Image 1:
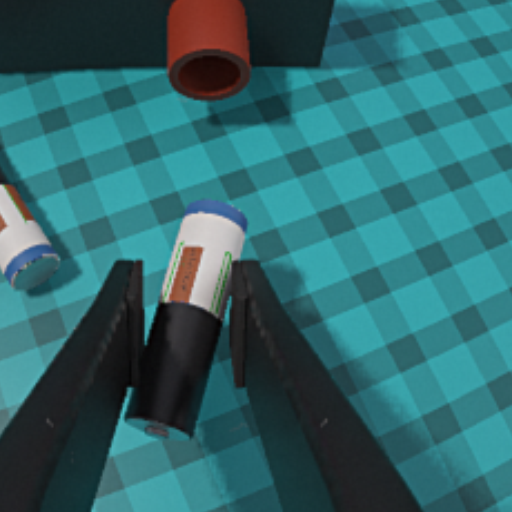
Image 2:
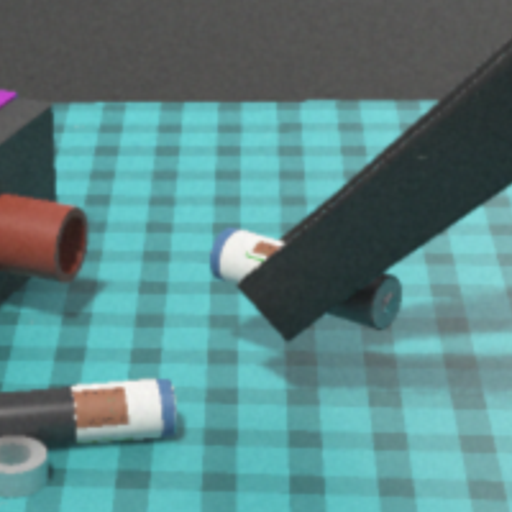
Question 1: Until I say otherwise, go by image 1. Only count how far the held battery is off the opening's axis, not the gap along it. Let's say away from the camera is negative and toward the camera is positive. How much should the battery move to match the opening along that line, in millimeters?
-5.6 mm
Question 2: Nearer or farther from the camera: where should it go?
farther
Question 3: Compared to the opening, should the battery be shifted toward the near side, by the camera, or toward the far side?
Toward the far side, 5.6 mm.
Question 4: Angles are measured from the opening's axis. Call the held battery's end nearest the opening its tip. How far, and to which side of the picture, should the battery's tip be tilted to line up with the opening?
15° to the left
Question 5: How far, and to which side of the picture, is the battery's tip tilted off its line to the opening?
15° to the right
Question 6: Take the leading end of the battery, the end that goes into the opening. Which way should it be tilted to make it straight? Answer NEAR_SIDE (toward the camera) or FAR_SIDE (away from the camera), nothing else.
NEAR_SIDE
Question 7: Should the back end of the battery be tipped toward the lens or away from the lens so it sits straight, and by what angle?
Away from the lens, 2°
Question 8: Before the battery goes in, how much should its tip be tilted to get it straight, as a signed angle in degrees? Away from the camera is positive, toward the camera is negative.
-2°
